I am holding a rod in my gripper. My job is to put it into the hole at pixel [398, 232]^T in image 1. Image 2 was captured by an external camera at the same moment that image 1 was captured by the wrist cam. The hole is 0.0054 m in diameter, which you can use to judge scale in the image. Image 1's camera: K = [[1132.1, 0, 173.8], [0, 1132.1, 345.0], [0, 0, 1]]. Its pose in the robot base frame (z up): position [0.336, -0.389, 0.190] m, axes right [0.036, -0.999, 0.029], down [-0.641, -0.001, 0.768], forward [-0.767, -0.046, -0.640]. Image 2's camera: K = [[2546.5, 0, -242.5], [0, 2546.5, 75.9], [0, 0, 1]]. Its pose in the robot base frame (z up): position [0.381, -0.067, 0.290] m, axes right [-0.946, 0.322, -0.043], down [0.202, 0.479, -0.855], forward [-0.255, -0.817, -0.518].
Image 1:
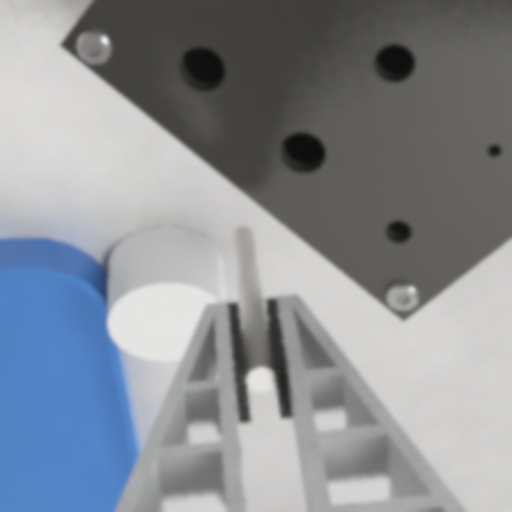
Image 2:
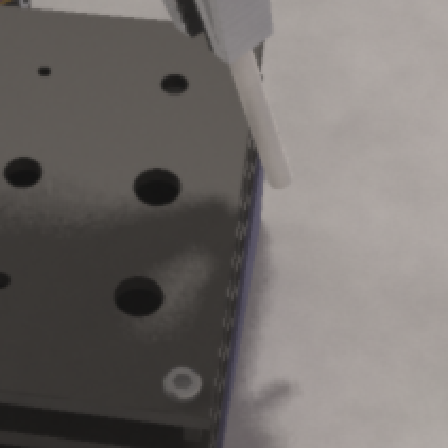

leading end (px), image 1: [243, 236]
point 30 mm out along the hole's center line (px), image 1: [384, 321]
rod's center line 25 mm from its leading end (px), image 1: [250, 292]
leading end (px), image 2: [280, 180]
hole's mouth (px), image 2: [174, 84]
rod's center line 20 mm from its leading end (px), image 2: [255, 104]
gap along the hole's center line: 1.7 mm
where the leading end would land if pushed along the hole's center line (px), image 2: [280, 185]
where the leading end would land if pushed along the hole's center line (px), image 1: [244, 232]

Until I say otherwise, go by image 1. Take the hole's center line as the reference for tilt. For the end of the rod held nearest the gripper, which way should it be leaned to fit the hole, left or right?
left

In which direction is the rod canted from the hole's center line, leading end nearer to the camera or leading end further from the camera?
further

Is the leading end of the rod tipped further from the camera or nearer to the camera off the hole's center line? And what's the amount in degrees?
11 degrees further

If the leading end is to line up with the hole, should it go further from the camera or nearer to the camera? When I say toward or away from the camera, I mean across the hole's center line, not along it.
nearer

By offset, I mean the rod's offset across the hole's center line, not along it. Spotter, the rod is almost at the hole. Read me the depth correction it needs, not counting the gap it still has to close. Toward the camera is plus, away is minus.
+8.7 mm
